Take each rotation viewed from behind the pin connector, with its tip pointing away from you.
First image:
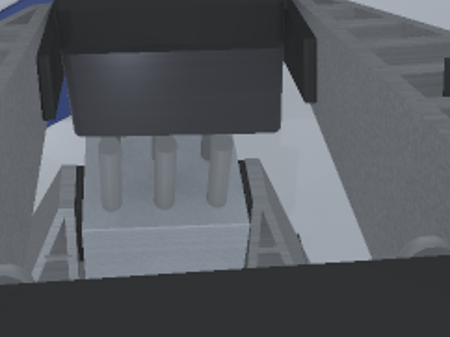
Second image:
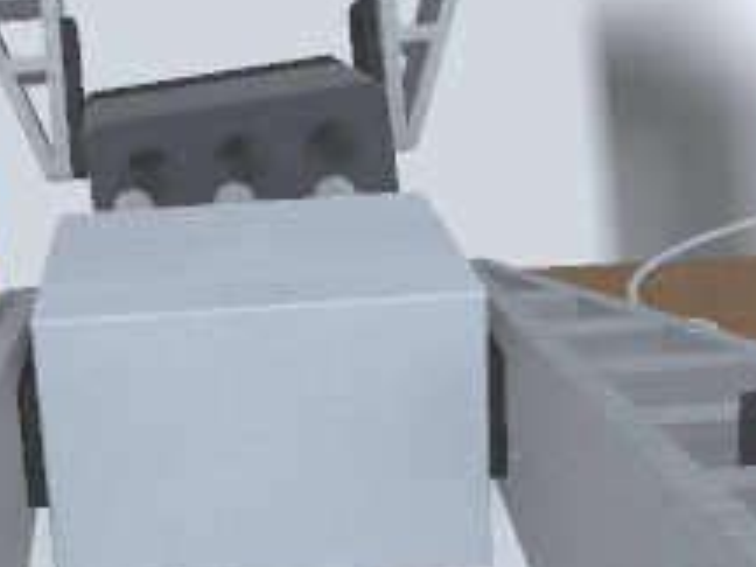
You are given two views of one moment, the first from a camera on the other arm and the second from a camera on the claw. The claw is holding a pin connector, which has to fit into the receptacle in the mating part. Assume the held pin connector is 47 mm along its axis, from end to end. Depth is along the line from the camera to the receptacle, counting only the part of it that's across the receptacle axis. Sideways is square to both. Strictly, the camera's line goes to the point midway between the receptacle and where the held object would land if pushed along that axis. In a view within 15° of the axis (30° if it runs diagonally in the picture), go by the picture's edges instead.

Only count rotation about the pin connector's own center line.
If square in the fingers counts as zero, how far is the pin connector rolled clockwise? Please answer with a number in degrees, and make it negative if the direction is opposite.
0
